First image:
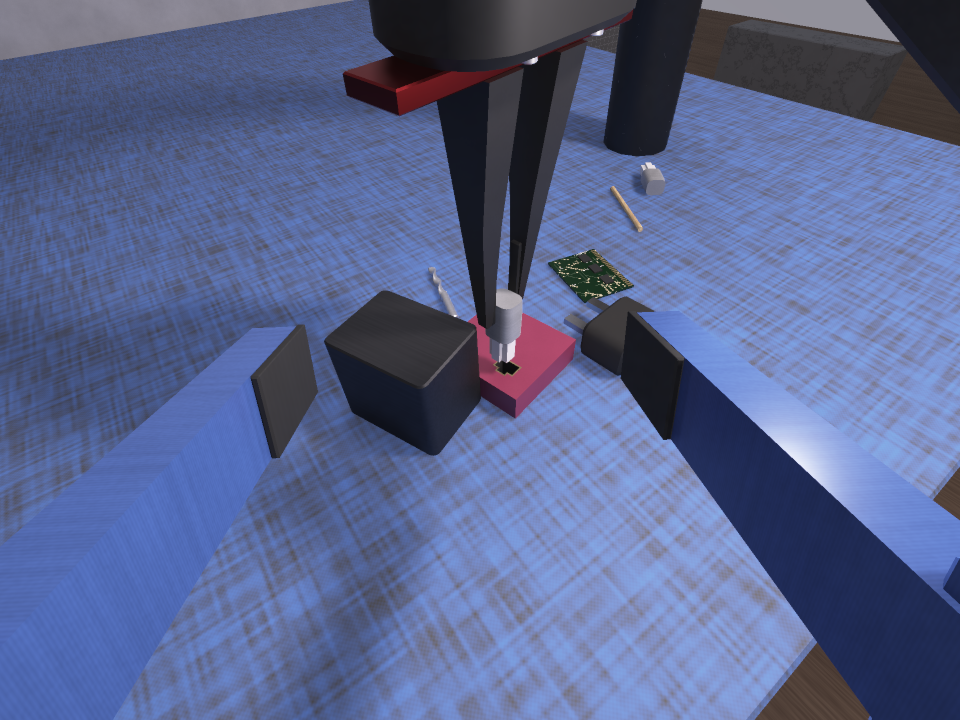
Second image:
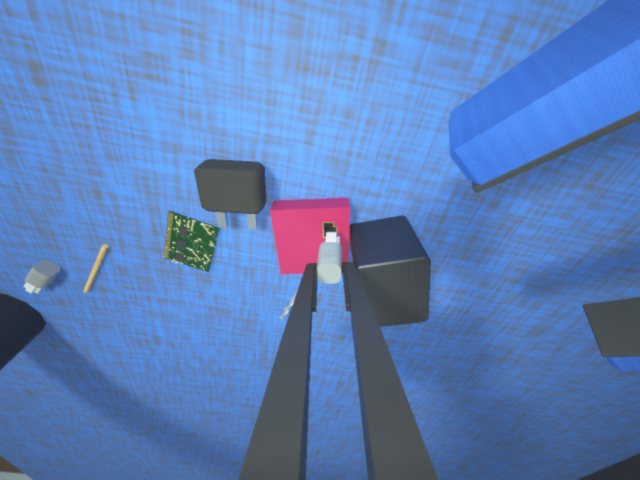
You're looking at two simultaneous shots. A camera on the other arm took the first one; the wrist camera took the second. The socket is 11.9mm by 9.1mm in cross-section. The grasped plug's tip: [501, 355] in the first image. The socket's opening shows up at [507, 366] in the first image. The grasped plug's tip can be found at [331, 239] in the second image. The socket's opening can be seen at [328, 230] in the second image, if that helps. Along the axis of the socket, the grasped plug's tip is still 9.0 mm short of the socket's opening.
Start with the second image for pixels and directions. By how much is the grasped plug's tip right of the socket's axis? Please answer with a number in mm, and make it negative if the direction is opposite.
2.0
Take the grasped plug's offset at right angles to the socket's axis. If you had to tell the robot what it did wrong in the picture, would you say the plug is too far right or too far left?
I'd say it's too far right.
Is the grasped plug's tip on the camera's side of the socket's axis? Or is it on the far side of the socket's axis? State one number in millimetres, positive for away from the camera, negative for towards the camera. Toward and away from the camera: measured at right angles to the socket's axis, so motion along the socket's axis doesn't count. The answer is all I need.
2.0
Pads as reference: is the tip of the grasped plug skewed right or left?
right
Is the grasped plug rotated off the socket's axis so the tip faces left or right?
right
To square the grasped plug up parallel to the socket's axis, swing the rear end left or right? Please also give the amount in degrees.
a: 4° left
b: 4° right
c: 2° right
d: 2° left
b
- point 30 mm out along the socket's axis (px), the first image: [507, 325]
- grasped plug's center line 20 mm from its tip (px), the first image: [503, 325]
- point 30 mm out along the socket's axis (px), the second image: [329, 254]
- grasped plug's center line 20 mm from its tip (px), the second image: [330, 256]
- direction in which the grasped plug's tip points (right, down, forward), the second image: [0.09, -0.56, 0.83]
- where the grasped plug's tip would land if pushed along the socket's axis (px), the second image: [331, 232]
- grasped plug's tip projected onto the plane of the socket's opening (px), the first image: [501, 366]
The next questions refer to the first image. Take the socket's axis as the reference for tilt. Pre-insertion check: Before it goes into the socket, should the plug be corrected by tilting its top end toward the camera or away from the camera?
Its top end should be tilted 3° toward the camera.
